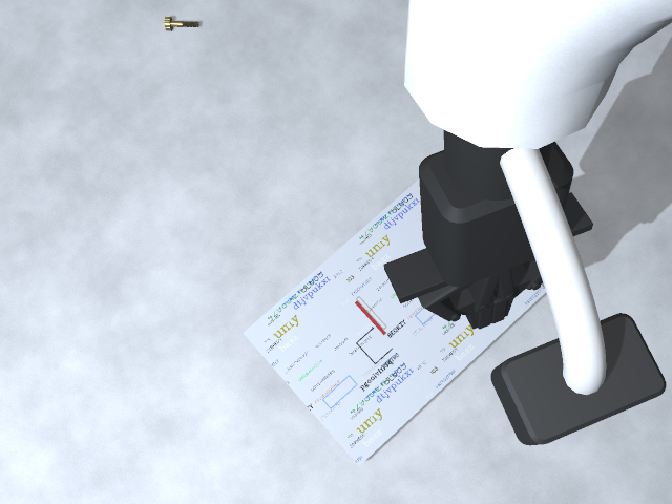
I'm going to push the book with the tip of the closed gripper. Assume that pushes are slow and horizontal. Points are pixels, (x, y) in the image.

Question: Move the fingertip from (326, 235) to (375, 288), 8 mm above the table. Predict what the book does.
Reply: It slides along with almost no turn.
